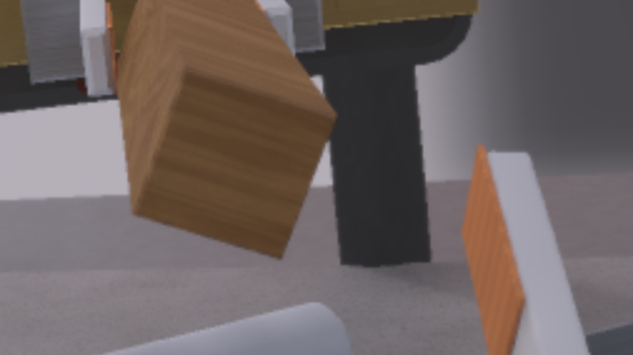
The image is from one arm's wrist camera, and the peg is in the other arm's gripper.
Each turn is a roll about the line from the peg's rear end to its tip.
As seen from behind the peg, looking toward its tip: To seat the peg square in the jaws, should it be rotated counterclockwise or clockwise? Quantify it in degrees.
24.9° clockwise
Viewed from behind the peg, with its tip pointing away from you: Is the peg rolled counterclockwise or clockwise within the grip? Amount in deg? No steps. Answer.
24.9° counterclockwise
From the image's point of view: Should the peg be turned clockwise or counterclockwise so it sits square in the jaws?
counterclockwise
